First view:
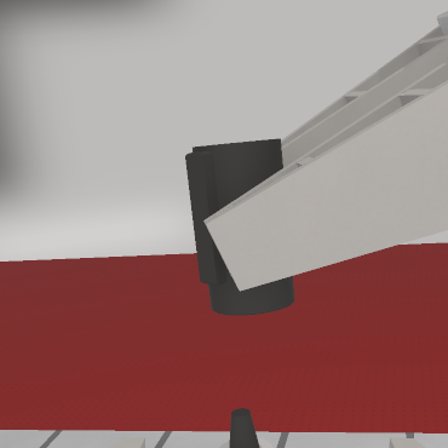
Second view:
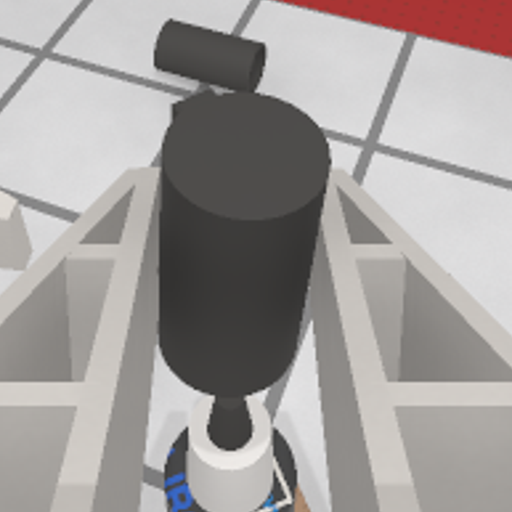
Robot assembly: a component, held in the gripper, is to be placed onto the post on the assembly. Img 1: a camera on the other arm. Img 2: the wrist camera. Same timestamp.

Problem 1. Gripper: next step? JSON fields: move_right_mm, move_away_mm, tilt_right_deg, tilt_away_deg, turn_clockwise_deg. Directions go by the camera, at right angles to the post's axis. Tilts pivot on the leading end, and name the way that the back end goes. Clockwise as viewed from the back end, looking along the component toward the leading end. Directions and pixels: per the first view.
{"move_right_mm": -5.0, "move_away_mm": -0.5, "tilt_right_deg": 0, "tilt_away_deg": -4, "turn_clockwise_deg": 0}
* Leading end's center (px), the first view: (253, 304)
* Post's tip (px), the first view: (240, 412)
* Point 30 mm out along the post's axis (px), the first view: (227, 281)
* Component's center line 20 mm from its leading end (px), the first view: (243, 210)
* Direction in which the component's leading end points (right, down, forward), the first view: [0.09, 0.97, 0.24]
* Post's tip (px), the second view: (229, 395)
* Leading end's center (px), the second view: (227, 331)
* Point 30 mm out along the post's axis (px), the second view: (229, 271)
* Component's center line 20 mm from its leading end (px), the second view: (238, 232)
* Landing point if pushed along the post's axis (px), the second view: (228, 429)
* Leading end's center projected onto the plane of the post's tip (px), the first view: (262, 409)
